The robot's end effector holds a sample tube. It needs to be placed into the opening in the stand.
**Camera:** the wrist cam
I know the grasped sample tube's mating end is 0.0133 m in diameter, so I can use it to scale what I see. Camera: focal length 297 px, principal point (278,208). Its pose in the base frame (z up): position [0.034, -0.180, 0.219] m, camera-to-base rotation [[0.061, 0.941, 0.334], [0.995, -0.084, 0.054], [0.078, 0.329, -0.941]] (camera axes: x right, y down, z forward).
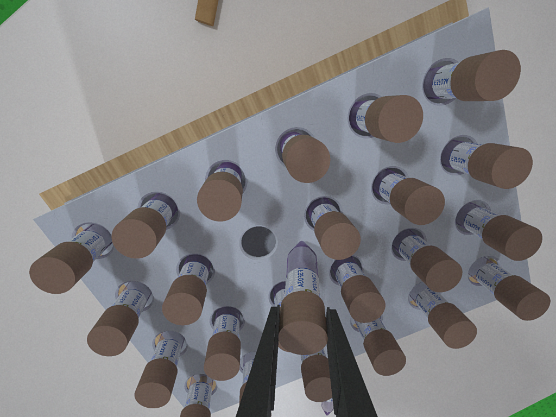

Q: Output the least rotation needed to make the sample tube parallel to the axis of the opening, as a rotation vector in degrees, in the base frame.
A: [-9, -8, 0]
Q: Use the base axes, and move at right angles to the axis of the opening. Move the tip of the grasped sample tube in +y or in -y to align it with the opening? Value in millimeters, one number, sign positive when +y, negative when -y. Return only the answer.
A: -20.9
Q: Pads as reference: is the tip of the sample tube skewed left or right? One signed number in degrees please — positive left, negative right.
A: 0
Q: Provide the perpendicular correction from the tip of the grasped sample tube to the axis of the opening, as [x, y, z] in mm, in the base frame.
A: [-0.2, -20.9, 0.0]
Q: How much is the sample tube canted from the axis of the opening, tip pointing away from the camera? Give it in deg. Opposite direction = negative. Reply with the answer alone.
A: -7
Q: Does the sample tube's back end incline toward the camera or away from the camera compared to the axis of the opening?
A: Away
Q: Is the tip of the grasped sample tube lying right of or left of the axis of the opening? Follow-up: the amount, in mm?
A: Right, 20.8 mm
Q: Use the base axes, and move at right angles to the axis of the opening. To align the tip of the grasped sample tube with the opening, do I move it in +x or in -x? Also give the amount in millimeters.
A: -x, 0.2 mm
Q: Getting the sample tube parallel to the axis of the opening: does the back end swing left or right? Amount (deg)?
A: Right, 10 deg
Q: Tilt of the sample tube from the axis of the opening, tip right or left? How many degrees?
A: Right, 10 deg
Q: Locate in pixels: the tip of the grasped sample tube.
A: (301,243)
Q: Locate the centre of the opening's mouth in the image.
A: (258,243)
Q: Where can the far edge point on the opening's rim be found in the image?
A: (262,258)
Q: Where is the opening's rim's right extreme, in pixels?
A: (275,239)
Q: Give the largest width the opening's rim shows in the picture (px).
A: 35 px
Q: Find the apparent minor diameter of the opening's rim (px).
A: 31 px
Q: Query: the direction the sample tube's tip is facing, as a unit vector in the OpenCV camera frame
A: [0.07, -0.46, 0.89]
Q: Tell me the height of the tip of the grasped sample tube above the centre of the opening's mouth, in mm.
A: 4.8 mm
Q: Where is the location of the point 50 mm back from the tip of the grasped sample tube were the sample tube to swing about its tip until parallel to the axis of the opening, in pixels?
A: (325,311)
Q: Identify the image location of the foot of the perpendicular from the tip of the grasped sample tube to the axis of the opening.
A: (258,247)
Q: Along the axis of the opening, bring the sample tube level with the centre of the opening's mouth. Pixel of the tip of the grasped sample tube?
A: (300,239)
